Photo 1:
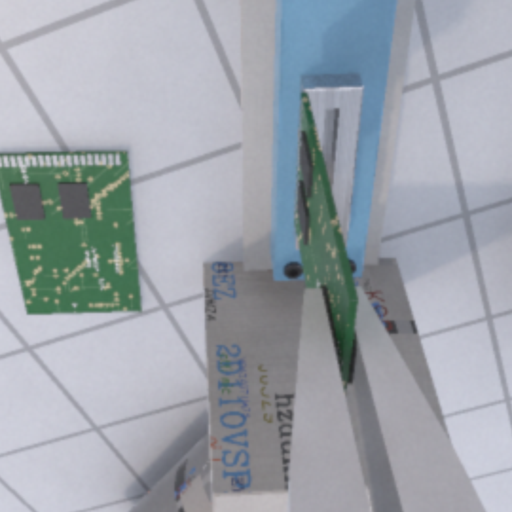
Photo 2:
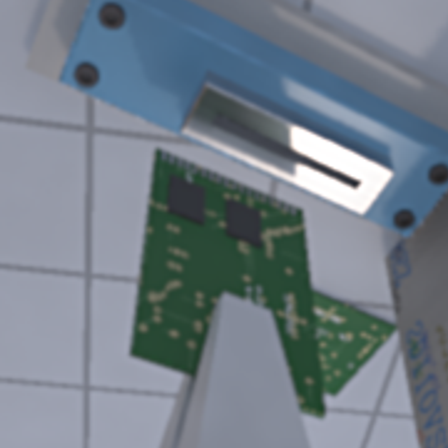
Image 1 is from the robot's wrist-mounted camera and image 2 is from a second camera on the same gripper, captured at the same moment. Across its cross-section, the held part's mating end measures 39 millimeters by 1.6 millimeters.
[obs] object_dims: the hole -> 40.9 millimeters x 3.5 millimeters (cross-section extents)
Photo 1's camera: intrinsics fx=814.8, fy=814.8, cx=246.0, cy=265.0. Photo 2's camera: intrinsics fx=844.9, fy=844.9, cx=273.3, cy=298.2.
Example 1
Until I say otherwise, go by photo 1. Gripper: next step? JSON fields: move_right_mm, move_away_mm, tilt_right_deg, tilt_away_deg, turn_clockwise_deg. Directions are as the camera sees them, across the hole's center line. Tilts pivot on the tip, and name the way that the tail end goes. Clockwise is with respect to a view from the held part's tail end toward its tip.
{"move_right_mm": 5.8, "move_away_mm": 13.1, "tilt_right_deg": 0, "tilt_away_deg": -1, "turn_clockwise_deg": 0}
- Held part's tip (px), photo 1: [300, 160]
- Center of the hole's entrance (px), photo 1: [327, 175]
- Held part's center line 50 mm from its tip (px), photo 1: [331, 309]
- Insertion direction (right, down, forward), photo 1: [-0.07, -0.68, 0.73]
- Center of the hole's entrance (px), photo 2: [289, 153]
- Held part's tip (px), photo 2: [230, 181]
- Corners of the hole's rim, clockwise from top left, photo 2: [217, 112], [364, 180], [356, 191], [210, 124]
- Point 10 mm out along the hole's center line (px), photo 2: [290, 176]
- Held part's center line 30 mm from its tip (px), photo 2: [231, 260]
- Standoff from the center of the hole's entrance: 8.8 mm
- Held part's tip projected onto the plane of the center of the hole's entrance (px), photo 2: [231, 161]
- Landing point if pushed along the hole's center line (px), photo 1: [296, 140]

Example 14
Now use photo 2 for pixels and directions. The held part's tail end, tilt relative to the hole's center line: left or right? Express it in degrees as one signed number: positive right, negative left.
1
